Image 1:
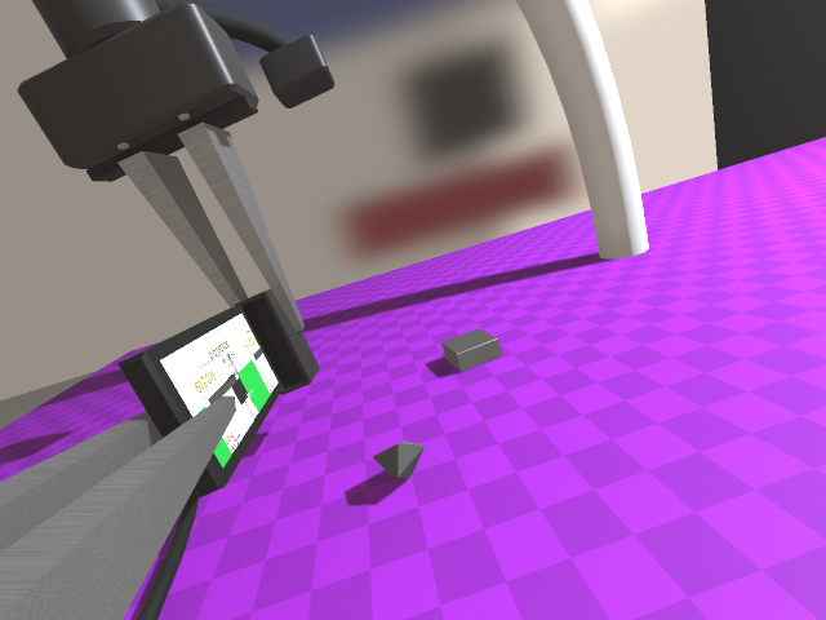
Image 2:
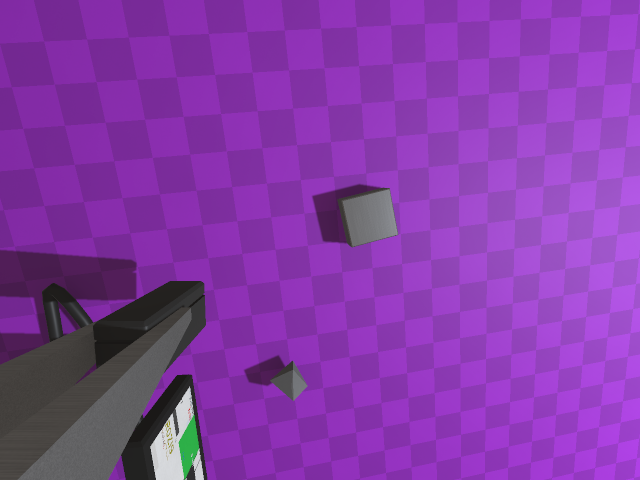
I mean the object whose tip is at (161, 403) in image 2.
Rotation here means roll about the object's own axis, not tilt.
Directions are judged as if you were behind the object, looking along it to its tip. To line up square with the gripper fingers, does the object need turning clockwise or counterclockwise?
clockwise

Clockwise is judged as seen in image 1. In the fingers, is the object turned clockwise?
no

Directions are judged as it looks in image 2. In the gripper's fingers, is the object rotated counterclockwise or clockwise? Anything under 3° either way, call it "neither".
clockwise

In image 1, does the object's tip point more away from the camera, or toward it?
away
